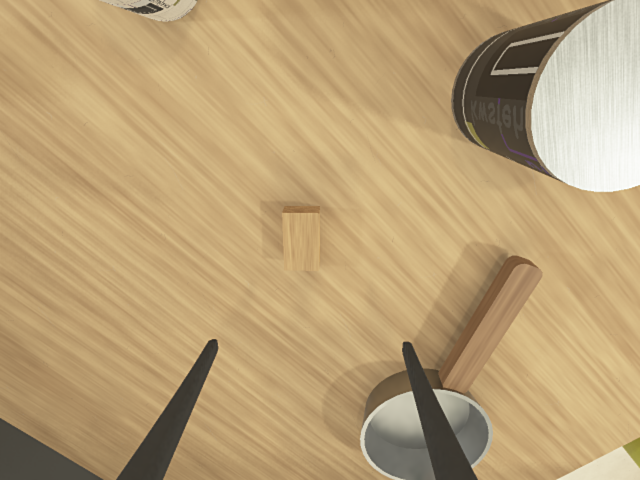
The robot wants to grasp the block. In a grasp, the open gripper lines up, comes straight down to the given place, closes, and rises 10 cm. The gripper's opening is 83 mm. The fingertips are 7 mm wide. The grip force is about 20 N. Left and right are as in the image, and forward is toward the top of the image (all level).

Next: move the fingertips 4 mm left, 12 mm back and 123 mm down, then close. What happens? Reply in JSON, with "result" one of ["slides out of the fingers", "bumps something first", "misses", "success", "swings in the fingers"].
{"result": "success"}

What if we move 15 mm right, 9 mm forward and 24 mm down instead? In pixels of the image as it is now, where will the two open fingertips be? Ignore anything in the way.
(259, 300) and (426, 301)

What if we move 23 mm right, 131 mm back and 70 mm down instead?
(292, 427) and (402, 429)

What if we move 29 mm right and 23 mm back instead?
(283, 385) and (459, 388)

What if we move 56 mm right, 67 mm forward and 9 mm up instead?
(345, 211) and (581, 211)
